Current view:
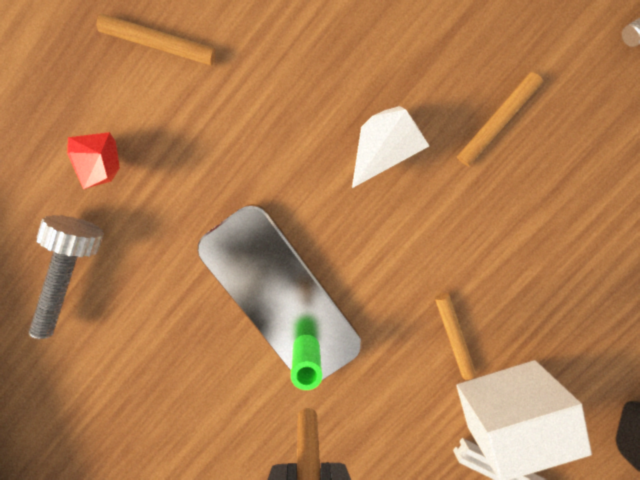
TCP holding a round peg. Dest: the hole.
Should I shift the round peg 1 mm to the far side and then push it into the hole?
Yes. It's already straight, so go ahead.
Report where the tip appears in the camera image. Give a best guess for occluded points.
(307, 416)
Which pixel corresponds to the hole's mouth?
(306, 375)
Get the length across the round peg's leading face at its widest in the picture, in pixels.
20 px
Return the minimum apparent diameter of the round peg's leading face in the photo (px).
17 px
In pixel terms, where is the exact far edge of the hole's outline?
(306, 385)
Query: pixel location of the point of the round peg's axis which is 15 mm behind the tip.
(308, 454)
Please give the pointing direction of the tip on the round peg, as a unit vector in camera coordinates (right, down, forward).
[-0.04, -0.23, 0.97]
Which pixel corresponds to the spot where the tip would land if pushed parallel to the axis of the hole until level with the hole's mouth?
(306, 374)
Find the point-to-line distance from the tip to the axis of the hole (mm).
1 mm
